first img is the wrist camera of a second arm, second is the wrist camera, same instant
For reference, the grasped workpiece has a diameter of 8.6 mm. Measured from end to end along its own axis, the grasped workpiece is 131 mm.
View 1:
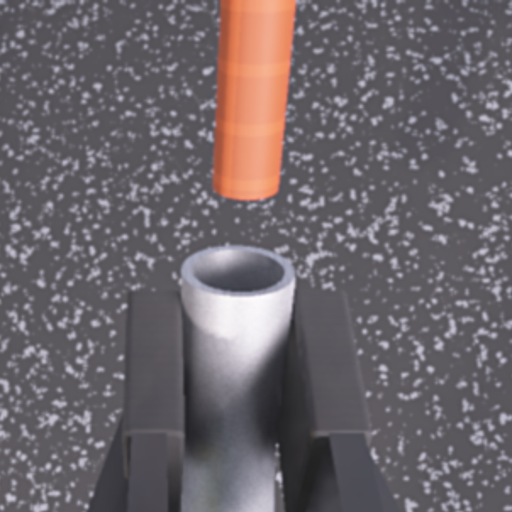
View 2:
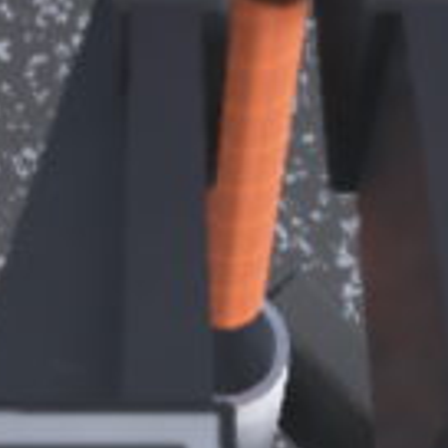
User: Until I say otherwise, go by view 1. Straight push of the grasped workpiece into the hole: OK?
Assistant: Yes. It's lined up and straight, so guide it straight in.
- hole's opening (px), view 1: (238, 270)
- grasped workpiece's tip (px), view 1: (245, 186)
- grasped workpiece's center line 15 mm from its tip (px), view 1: (253, 67)
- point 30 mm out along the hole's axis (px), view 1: (252, 40)
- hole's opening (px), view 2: (222, 343)
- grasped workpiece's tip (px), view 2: (224, 292)
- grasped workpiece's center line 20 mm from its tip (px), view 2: (234, 201)
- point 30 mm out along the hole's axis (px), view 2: (235, 216)
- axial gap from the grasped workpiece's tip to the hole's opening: 11.9 mm
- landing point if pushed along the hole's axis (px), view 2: (219, 338)
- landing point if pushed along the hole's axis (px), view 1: (239, 268)
